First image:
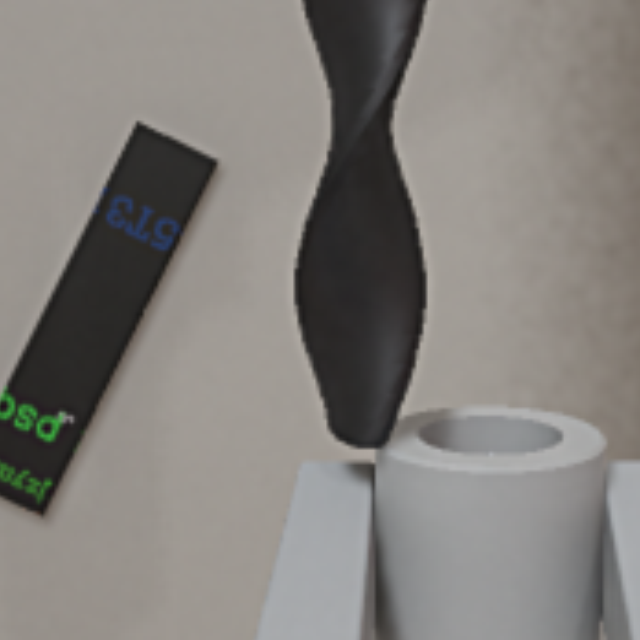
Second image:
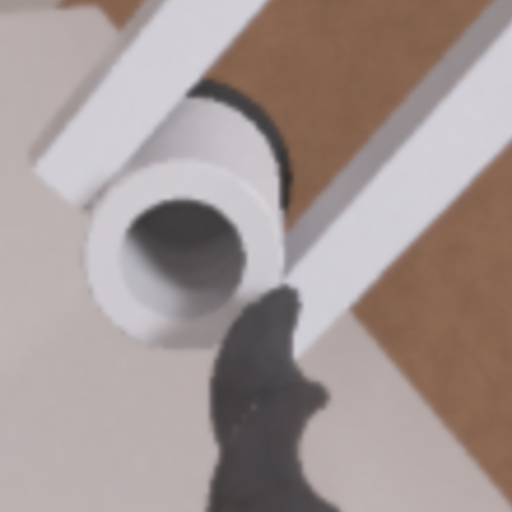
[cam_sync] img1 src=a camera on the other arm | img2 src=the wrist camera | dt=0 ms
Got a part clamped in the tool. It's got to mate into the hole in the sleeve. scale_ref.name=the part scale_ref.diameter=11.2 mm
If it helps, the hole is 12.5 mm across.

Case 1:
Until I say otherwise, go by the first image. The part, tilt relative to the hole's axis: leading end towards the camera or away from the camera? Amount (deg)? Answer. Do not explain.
away, 1°

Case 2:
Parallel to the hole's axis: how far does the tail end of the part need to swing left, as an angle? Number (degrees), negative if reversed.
1
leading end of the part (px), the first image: [358, 430]
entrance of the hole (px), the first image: [490, 434]
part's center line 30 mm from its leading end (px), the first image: [362, 78]
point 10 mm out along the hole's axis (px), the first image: [491, 320]
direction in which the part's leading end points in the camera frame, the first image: [-0.02, 0.98, 0.20]
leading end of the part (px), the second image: [266, 332]
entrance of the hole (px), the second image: [182, 259]
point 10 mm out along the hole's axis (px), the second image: [180, 292]
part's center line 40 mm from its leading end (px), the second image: [273, 488]
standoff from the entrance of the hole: 0 mm
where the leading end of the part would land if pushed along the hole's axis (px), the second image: [266, 331]
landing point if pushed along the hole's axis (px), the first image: [358, 433]
